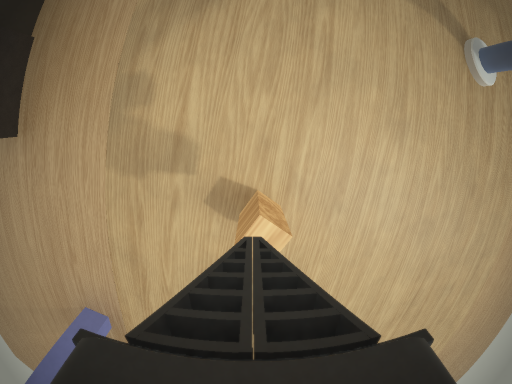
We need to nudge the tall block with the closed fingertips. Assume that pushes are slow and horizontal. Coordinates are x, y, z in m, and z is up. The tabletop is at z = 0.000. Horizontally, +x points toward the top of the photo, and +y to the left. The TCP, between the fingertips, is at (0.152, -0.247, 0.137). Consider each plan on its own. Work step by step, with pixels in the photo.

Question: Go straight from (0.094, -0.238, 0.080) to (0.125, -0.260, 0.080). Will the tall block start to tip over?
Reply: Center of mass: (261, 223)
Path: (243, 273) to (268, 243)
The push is 0.080 m up, and the edge of the base is 0.019 m past the center of mass.
Tipping takes table friction over about 0.2, and most tables have more.
Answer: Yes

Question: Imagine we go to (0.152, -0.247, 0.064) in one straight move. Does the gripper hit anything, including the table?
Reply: Path of the gripper's tip: (252, 246) to (252, 207)
Height above the table: 0.137 m to 0.064 m
After 0.052 m, a finger hits the tall block at (258, 223).
Answer: Yes.

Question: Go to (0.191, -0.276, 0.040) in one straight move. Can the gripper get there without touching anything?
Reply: Path of the gripper's tip: (252, 246) to (282, 160)
Height above the table: 0.137 m to 0.040 m
Nothing is in the way.
Answer: Yes.
